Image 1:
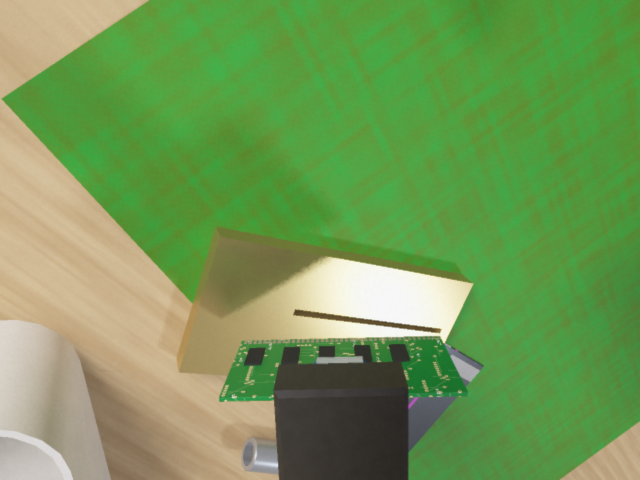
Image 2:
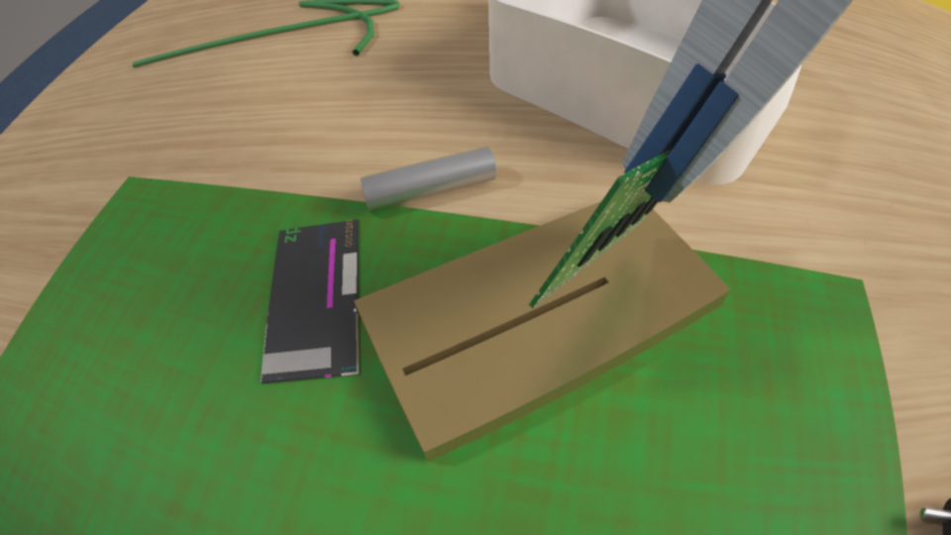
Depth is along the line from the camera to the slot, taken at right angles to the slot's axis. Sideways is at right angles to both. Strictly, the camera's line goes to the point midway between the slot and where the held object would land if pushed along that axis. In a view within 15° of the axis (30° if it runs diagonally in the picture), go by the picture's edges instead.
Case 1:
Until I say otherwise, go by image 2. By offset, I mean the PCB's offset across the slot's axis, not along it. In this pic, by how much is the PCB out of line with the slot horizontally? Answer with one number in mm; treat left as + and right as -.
-25.4 mm
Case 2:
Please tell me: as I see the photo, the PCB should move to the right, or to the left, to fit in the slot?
To the left
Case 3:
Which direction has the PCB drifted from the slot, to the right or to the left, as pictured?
It has drifted to the right.
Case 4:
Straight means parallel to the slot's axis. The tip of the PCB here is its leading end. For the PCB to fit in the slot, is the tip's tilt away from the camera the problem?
No
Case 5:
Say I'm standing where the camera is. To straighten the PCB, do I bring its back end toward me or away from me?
Toward
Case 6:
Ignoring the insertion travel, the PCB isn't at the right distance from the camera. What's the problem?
It's too far from the camera.
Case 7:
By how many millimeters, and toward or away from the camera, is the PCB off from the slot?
15.8 mm away from the camera.
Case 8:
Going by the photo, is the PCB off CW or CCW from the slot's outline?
It's off 20.6° CCW.
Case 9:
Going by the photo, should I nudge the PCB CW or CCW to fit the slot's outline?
Nudge it 20.6° CW.
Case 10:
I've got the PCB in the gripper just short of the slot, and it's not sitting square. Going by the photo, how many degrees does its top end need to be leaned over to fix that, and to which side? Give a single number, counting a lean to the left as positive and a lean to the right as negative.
22.1°
